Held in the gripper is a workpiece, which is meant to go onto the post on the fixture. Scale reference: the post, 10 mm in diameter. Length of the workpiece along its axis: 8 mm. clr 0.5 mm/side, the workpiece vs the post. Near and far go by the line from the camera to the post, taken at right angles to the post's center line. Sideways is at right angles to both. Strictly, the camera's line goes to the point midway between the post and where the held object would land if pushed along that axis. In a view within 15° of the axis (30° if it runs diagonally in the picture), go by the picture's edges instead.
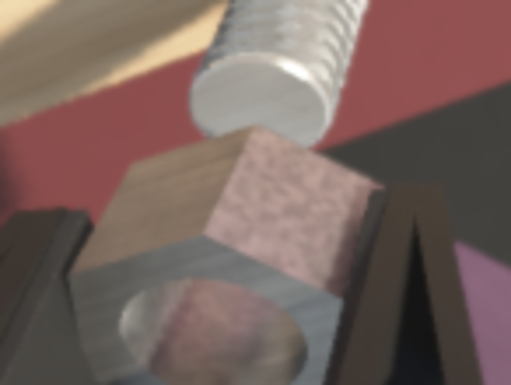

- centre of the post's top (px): (259, 111)
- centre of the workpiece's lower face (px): (266, 223)
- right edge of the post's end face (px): (327, 127)
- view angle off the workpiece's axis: 53 degrees
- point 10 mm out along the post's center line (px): (215, 230)
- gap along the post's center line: 8 mm
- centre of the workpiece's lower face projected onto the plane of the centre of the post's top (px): (295, 133)
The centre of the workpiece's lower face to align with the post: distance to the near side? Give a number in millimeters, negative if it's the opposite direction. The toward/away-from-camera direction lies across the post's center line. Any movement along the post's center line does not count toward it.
1
